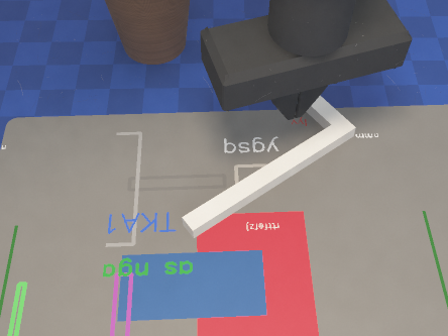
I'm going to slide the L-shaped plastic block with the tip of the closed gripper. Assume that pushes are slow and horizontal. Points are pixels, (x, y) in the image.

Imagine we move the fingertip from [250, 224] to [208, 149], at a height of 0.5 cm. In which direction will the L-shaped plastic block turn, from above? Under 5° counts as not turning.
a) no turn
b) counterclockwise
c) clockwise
c
